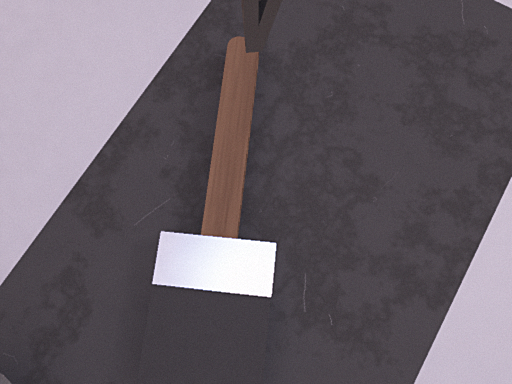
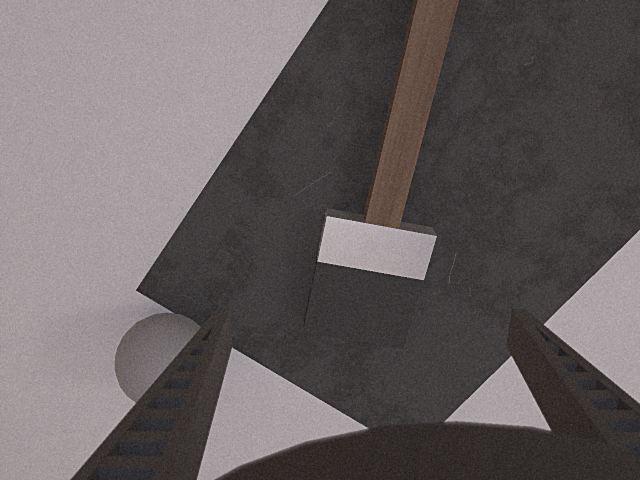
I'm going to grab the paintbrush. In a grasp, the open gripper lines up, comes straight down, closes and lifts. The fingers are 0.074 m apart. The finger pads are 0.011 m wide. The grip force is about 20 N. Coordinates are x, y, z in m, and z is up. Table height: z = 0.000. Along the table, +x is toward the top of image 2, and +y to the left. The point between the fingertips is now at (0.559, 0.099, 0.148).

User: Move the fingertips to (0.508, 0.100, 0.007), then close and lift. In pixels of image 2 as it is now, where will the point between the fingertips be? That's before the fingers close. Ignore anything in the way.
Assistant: (342, 273)

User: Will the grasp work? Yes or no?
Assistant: No
